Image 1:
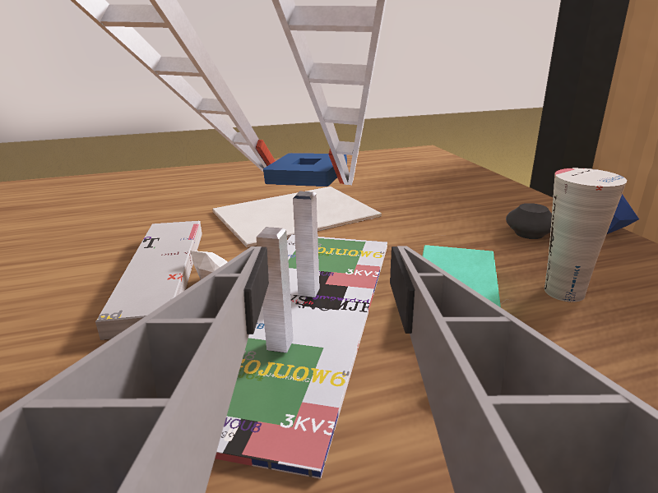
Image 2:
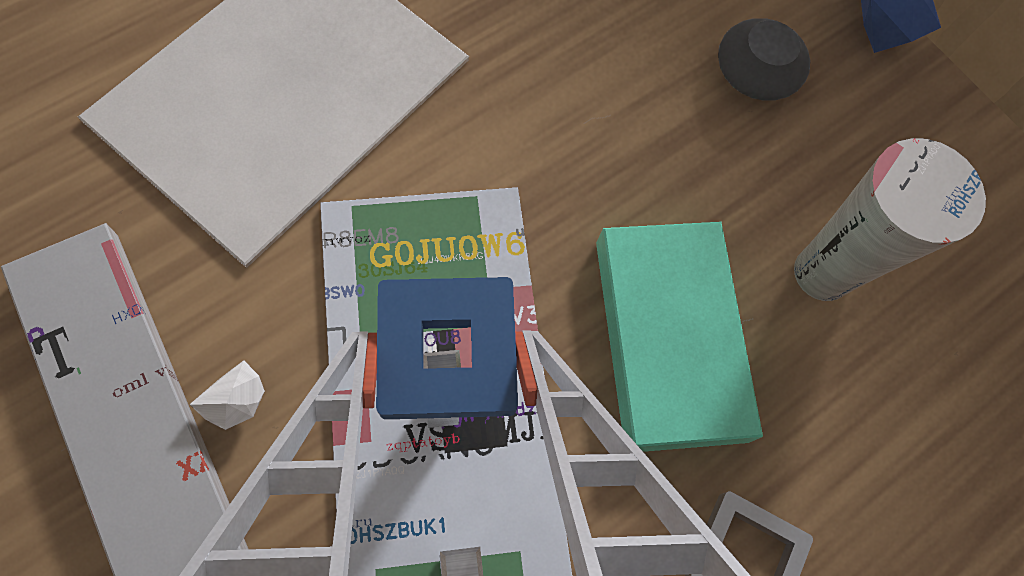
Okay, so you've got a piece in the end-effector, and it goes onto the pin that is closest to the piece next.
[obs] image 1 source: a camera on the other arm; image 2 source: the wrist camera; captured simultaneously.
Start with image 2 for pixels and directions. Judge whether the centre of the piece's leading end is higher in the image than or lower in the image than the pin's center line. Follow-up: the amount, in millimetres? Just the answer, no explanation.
higher, 2.1 mm
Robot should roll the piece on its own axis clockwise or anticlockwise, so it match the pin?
anticlockwise
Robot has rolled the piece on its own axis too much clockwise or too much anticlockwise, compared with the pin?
clockwise
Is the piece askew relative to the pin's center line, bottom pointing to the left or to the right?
right
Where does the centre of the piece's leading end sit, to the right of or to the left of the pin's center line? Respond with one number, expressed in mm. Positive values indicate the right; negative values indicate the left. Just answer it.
1.1
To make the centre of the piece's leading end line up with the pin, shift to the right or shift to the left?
left
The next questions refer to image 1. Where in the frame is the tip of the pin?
(304, 193)
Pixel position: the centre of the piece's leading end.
(307, 175)
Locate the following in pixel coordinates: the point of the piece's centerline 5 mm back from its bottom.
(306, 165)
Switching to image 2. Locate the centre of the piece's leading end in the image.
(447, 351)
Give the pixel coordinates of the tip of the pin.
(442, 368)
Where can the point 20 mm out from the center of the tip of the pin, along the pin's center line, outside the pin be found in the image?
(442, 347)
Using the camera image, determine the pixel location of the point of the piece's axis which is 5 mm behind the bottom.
(446, 345)
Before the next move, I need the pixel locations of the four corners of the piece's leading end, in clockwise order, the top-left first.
(381, 289), (511, 286), (516, 416), (379, 420)
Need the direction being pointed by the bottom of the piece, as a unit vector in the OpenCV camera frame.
[-0.03, 0.33, 0.95]
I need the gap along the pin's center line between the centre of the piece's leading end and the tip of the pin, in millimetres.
8.3 mm
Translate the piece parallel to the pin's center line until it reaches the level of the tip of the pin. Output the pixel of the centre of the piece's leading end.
(447, 360)
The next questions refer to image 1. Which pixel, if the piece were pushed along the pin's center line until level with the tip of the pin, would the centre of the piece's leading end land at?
(308, 192)
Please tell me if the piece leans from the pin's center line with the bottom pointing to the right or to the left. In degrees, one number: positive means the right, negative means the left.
2
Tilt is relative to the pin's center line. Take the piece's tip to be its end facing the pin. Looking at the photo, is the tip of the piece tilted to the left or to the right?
To the right.
